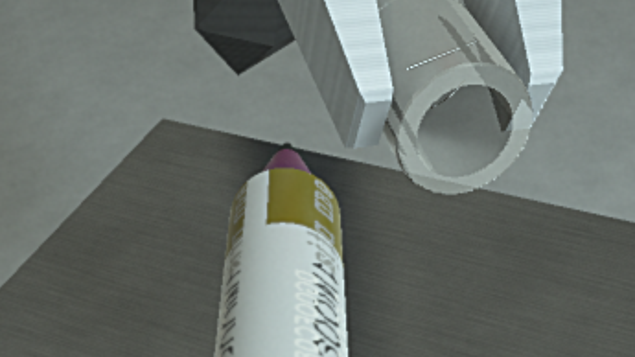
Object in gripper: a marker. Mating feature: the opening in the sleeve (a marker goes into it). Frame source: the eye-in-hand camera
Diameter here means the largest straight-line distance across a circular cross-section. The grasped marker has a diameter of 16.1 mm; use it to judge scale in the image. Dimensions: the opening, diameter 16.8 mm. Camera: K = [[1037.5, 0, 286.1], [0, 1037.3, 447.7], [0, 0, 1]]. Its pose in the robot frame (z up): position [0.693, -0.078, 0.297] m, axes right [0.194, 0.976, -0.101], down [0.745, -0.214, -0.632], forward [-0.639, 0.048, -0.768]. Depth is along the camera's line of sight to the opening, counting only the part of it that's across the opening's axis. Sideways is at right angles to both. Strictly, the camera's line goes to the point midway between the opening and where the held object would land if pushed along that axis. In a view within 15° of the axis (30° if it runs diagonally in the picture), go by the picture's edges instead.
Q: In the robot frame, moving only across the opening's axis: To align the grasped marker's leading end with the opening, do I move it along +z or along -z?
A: -z
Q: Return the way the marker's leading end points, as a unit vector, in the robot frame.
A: [-0.97, 0.19, -0.16]
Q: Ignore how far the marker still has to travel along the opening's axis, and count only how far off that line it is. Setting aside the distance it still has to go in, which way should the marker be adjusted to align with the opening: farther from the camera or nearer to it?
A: Farther
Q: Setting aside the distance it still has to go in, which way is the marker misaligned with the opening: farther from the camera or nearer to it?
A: Nearer
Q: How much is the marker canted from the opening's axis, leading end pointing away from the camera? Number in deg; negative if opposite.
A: 9
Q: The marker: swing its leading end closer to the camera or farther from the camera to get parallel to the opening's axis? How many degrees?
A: 9° closer
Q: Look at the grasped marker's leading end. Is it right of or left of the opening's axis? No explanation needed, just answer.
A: Left
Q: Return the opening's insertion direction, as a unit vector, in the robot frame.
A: [-1.00, 0.00, -0.08]
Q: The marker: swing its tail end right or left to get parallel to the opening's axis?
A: Right
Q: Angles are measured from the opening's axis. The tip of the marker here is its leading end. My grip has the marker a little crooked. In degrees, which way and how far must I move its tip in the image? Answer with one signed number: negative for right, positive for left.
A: 8°
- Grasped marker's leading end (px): (287, 146)
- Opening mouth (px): (464, 132)
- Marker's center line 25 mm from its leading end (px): (284, 223)
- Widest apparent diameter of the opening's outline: 105 px
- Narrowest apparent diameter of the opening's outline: 83 px
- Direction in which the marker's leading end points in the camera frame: [0.01, -0.66, 0.75]
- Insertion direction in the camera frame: [-0.19, -0.69, 0.70]
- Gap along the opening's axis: 0.3 mm
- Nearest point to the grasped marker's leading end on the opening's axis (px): (465, 133)
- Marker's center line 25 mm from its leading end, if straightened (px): (318, 230)
